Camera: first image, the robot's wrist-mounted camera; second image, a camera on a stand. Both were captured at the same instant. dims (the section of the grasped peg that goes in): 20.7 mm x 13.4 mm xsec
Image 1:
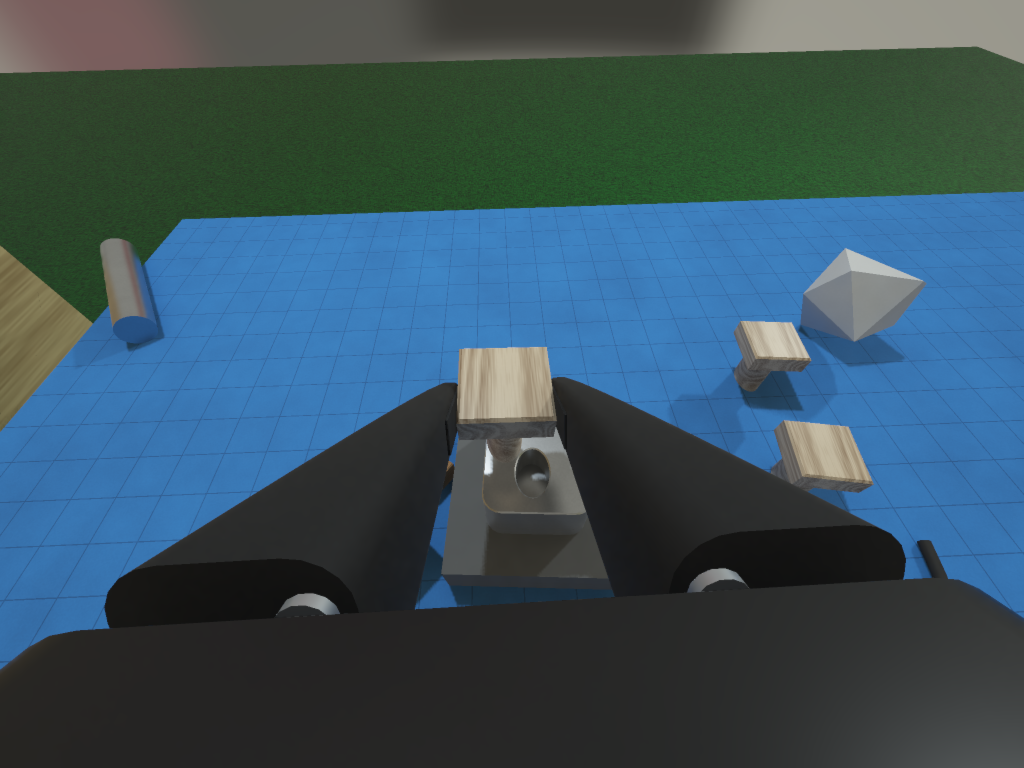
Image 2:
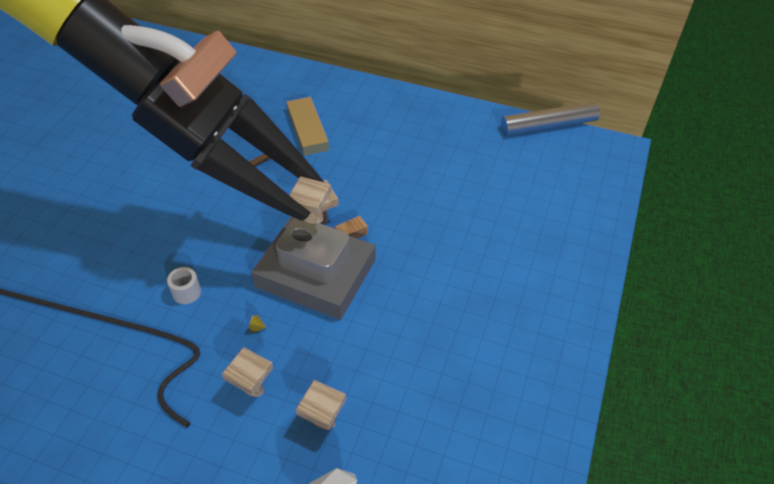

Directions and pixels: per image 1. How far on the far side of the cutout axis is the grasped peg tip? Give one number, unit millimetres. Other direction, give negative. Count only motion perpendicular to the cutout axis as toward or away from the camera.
6.6
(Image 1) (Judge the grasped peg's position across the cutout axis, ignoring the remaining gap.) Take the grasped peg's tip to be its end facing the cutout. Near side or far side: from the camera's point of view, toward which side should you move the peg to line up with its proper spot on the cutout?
Near side
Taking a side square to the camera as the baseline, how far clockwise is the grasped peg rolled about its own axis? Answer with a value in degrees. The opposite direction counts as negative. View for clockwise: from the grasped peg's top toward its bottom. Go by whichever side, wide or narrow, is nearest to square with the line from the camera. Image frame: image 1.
-3
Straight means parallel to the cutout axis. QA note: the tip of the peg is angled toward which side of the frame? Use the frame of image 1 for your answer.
Left
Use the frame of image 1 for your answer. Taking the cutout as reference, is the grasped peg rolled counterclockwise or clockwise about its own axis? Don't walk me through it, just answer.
Counterclockwise
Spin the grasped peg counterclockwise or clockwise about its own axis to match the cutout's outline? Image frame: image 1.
Clockwise
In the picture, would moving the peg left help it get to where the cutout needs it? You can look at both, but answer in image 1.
No
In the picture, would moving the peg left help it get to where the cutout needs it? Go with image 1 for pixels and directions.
No
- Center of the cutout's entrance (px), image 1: (532, 471)
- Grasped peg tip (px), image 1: (504, 437)
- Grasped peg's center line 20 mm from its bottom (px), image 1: (504, 408)
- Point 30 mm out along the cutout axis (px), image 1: (534, 434)
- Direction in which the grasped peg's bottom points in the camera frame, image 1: [-0.02, 0.60, 0.80]
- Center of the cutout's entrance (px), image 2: (301, 235)
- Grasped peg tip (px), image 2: (312, 217)
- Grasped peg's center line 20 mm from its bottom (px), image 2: (310, 202)
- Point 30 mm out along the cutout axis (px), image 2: (298, 213)
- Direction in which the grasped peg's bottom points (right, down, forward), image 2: [0.01, 0.61, 0.79]
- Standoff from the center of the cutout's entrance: 15.7 mm
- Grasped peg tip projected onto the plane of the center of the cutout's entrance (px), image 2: (313, 228)
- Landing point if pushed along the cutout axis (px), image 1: (505, 456)
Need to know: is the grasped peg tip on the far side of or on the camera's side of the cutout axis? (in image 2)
Far side
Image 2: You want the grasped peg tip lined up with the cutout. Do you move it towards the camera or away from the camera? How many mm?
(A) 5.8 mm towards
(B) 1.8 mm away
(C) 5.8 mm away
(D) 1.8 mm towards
A
